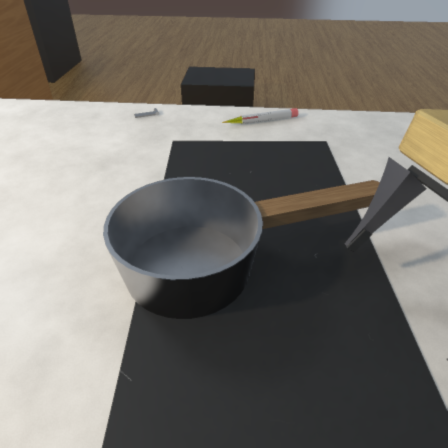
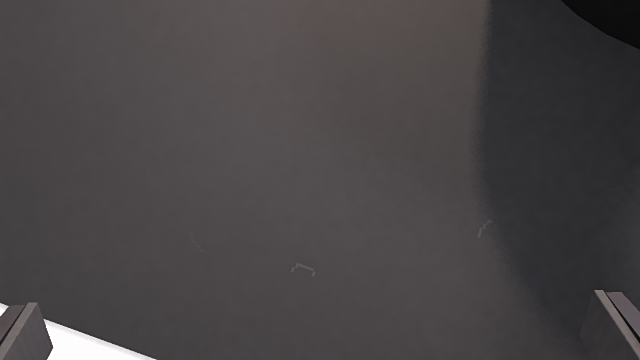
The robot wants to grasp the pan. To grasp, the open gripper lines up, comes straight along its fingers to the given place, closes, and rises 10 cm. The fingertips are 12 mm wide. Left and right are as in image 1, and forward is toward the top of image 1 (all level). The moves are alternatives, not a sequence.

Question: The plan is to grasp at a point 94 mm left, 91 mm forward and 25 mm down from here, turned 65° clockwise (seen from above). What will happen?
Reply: A finger hits the pan on the way in.

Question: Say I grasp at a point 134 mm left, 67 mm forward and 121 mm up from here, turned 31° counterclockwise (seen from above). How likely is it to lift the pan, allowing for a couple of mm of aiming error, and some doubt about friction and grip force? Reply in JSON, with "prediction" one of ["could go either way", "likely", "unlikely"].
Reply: {"prediction": "unlikely"}

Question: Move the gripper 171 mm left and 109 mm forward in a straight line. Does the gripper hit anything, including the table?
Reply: Yes
